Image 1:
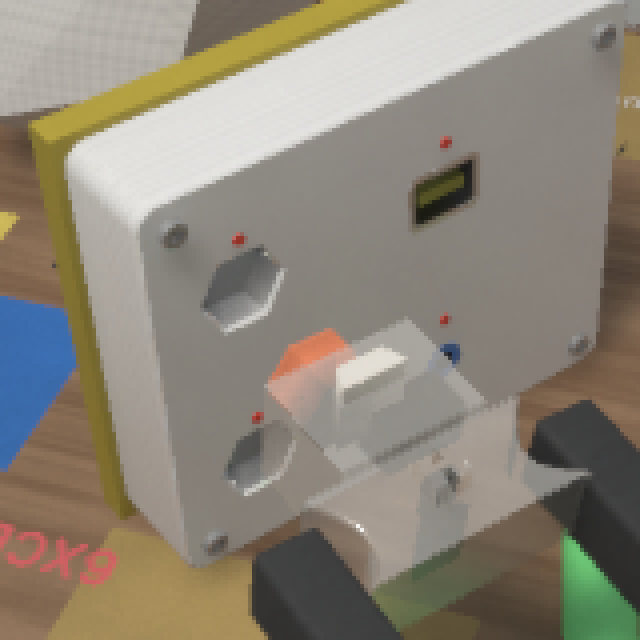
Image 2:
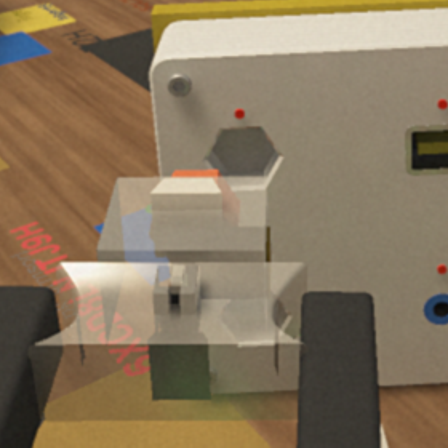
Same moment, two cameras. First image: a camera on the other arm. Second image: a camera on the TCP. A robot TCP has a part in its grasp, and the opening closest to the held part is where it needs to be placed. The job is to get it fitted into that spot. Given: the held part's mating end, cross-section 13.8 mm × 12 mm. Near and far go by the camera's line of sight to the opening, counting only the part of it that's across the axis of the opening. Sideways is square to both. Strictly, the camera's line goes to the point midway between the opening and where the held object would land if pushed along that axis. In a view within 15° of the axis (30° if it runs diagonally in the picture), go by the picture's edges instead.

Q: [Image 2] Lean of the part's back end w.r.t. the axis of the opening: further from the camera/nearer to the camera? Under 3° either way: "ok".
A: Further
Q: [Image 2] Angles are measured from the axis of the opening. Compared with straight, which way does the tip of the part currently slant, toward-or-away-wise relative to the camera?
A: Toward the camera
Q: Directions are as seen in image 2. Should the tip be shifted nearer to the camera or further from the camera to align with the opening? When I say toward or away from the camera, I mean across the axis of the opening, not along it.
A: Further
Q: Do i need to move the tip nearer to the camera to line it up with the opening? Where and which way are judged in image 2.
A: No
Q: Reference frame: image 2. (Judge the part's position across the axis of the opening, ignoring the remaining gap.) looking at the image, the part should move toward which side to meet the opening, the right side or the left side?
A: the right side
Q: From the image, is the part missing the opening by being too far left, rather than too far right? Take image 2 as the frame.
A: Yes
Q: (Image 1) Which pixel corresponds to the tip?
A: (306, 366)
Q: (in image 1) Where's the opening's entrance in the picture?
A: (243, 289)
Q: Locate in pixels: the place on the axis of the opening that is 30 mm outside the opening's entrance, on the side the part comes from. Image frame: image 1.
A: (362, 399)
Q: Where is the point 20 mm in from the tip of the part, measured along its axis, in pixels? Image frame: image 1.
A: (392, 461)
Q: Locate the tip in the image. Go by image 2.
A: (198, 199)
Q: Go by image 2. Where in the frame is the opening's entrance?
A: (242, 159)
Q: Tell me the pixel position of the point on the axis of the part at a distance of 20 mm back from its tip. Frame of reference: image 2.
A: (186, 281)
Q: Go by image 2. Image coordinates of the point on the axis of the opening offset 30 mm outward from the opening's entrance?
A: (235, 245)
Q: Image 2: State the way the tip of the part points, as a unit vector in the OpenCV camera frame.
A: [-0.01, -0.43, 0.90]
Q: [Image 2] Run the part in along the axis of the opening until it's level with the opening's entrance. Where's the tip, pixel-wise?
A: (210, 131)
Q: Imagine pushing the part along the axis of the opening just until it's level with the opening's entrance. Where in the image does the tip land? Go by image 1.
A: (207, 273)
